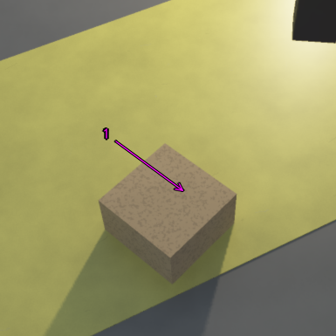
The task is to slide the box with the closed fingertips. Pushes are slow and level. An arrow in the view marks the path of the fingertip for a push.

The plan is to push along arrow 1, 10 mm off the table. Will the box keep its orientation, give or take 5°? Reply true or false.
false
